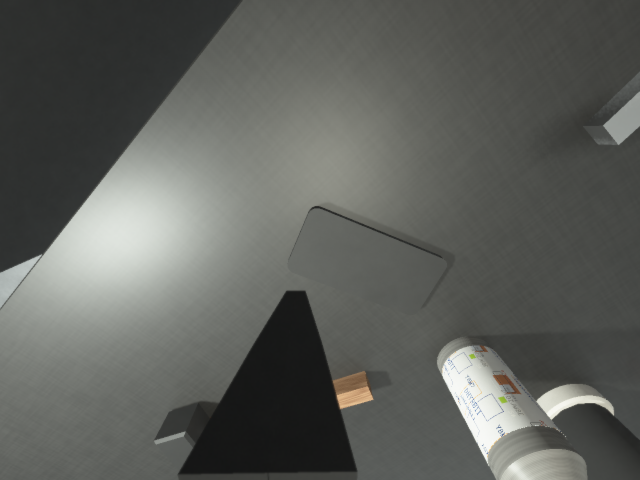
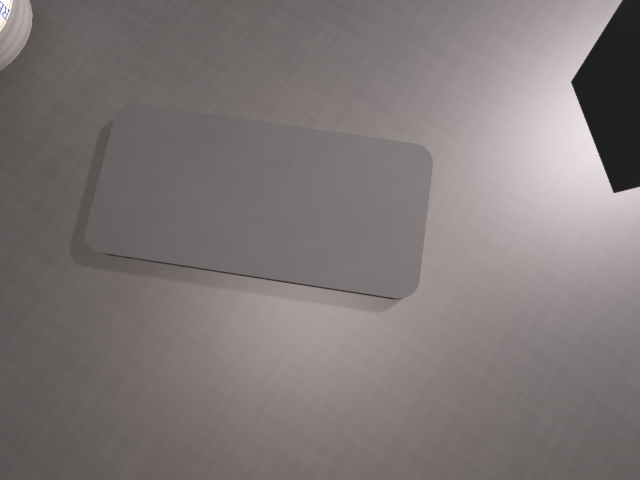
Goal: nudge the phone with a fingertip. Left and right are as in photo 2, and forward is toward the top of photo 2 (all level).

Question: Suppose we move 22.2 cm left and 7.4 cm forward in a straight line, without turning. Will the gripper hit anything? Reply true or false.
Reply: false
